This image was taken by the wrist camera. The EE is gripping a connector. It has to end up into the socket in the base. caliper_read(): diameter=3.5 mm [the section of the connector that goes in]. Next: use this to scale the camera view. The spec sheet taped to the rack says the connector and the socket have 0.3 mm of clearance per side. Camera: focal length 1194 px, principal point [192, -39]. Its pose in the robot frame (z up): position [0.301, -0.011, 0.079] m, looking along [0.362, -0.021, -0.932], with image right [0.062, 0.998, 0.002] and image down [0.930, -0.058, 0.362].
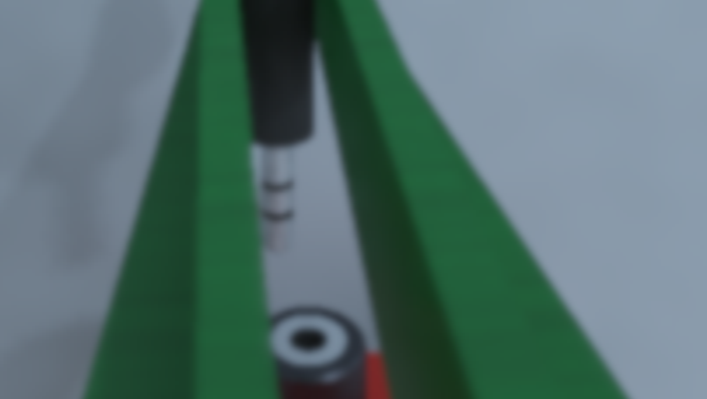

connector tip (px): [278, 246]
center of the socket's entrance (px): [308, 339]
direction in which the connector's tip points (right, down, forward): [0.03, 0.94, 0.33]
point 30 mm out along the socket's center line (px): [300, 86]
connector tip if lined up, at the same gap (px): [306, 277]
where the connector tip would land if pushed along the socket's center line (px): [280, 307]
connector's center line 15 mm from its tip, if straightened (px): [272, 124]

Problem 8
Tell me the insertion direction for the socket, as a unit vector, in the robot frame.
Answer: [1.00, 0.00, 0.00]

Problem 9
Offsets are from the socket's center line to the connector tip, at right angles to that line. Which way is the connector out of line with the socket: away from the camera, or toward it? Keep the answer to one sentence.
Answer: It is out of line away from the camera.

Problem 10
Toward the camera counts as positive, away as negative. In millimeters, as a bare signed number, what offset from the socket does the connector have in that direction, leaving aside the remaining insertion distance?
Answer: -5.5

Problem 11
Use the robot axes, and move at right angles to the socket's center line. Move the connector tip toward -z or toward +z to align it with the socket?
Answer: +z

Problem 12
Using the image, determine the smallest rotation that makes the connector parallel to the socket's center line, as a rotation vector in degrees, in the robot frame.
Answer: [0, 2, 2]
